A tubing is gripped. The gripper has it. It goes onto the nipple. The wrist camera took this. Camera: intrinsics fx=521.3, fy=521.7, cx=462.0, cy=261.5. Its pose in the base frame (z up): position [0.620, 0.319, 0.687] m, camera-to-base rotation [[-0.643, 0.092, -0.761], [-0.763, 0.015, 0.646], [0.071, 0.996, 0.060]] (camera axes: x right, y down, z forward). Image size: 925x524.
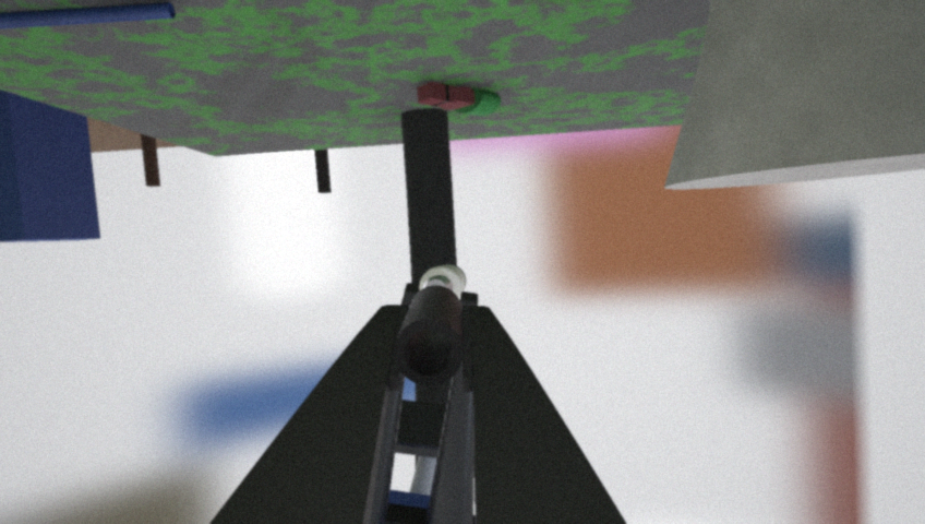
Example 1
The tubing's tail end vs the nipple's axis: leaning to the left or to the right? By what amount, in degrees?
Right, 2°

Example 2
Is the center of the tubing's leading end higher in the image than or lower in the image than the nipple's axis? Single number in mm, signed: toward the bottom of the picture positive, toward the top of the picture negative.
4

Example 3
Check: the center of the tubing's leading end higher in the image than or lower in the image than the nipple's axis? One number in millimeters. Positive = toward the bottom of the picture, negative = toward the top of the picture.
4

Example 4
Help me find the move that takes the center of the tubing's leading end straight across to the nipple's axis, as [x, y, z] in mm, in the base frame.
[1.1, 1.8, -3.7]

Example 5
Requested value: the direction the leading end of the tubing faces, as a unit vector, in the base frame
[-0.76, 0.64, -0.09]

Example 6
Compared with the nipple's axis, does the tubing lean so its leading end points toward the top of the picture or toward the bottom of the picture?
Up

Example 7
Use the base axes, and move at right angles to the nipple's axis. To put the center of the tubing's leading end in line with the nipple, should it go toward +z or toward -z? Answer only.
-z

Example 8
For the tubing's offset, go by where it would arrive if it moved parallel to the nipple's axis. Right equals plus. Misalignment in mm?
2 mm

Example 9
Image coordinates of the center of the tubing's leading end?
(436, 310)

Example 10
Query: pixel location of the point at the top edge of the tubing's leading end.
(435, 285)

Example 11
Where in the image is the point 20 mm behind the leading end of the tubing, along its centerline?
(432, 331)

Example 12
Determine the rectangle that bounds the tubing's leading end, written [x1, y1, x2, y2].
[410, 285, 462, 335]

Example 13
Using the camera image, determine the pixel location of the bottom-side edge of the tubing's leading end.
(436, 336)

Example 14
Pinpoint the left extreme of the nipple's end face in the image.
(424, 290)

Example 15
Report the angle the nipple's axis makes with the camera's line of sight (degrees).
6°

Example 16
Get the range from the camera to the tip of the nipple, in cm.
16.6 cm

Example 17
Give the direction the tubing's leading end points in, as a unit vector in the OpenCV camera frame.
[-0.01, -0.15, 0.99]

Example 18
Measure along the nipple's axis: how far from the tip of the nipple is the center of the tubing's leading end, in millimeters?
Can't tell exactly from nearly end-on: roughly 13 to 31 mm. A side view would settle it.

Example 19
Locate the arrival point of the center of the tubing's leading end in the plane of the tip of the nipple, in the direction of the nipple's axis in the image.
(443, 302)

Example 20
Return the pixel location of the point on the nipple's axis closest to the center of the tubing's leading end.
(427, 297)
